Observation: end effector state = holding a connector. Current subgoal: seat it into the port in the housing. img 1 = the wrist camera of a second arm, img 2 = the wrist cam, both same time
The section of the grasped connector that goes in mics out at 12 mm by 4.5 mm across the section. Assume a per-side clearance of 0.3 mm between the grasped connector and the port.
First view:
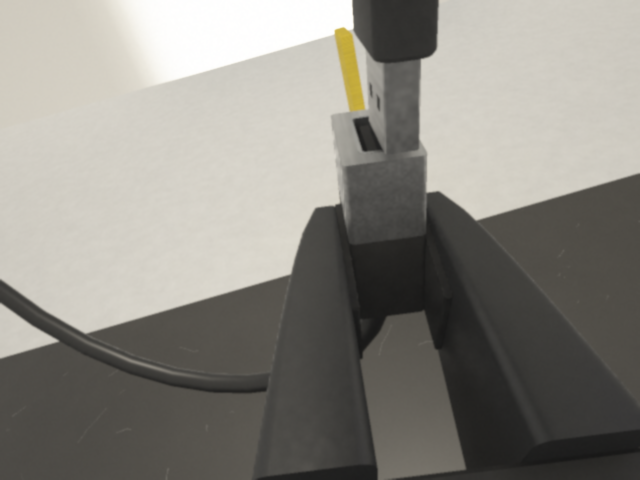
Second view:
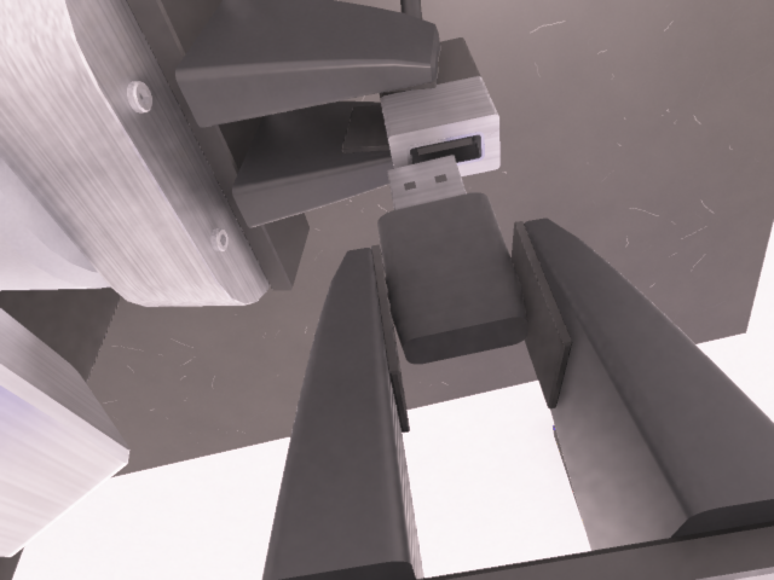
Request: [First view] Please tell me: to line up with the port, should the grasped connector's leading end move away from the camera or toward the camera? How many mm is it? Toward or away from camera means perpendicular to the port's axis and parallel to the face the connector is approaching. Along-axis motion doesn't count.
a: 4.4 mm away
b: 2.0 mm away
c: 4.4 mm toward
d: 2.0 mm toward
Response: a

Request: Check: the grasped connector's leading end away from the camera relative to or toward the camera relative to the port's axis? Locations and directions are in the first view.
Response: Toward

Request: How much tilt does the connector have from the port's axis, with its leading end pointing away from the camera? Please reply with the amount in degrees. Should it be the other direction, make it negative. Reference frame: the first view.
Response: -0.4

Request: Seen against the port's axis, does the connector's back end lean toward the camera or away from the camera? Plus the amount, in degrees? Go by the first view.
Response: Away, 0.4 degrees

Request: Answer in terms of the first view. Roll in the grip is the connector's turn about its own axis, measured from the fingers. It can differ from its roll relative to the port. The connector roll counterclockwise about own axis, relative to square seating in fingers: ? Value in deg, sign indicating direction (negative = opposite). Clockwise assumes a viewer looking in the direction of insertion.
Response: 4.7

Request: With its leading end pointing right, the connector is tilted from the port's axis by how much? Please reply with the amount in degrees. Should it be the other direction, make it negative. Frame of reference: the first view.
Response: -0.6

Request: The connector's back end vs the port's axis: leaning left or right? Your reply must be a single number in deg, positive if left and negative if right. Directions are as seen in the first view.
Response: -0.6
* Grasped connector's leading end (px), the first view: (392, 135)
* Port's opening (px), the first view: (373, 132)
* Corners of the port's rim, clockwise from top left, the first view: (351, 118), (383, 114), (399, 147), (362, 152)
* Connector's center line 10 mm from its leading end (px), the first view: (391, 60)
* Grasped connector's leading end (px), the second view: (421, 171)
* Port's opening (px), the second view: (446, 153)
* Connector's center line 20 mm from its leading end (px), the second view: (442, 251)
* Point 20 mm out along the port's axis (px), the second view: (469, 229)
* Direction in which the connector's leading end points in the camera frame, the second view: [-0.12, -0.75, 0.65]
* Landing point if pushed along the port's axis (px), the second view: (420, 167)
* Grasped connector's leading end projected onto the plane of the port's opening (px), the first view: (392, 143)
